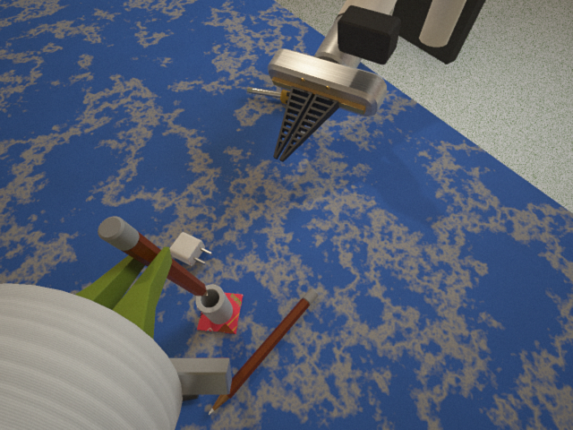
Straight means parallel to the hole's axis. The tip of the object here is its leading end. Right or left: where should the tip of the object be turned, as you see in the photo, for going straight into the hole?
left
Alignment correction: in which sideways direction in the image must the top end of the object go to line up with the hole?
Right
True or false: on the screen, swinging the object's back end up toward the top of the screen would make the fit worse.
False
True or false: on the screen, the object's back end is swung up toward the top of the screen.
False
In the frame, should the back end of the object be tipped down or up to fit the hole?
up
